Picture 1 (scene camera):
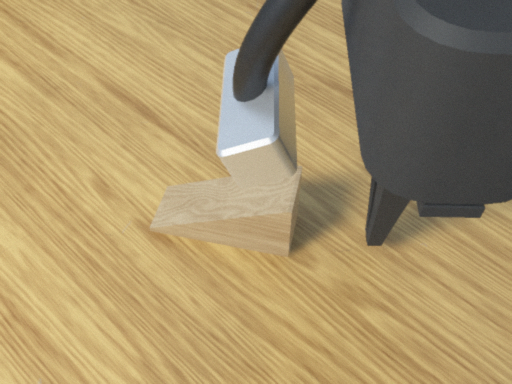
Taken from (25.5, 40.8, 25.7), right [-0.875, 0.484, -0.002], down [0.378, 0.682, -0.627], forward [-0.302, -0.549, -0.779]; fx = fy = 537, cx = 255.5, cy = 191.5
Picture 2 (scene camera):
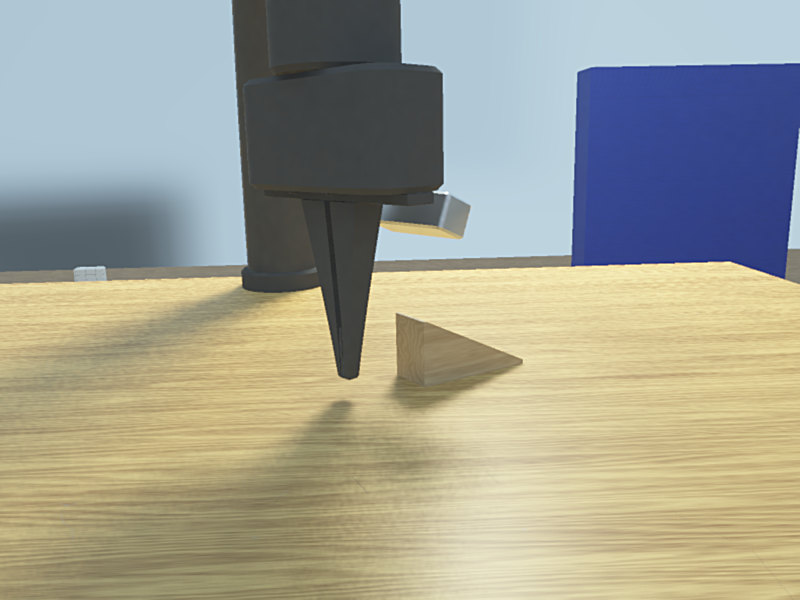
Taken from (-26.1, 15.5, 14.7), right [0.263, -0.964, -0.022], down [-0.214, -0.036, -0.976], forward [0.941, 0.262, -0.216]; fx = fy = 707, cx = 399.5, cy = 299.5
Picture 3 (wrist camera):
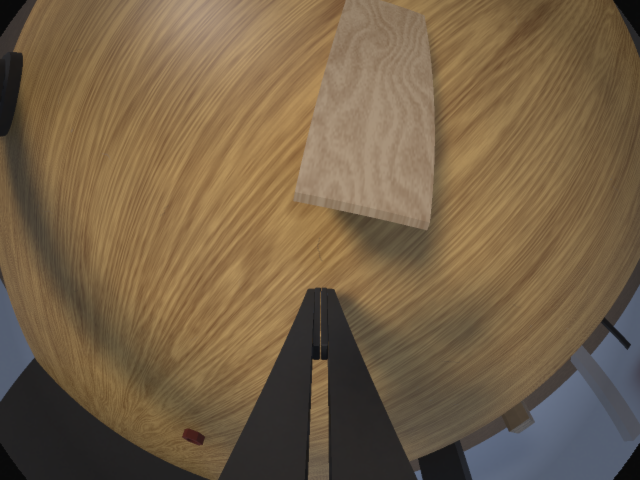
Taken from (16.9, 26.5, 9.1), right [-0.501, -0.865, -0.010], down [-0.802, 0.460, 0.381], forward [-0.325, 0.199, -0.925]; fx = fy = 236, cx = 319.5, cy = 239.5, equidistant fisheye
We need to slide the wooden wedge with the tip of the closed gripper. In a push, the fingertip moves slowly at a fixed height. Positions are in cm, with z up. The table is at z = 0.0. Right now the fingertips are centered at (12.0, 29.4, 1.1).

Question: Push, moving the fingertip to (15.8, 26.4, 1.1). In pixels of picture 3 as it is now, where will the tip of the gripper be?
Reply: (342, 174)

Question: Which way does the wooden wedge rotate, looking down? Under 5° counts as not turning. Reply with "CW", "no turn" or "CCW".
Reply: no turn

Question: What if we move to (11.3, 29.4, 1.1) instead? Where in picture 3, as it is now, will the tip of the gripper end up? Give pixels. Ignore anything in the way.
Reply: (328, 305)
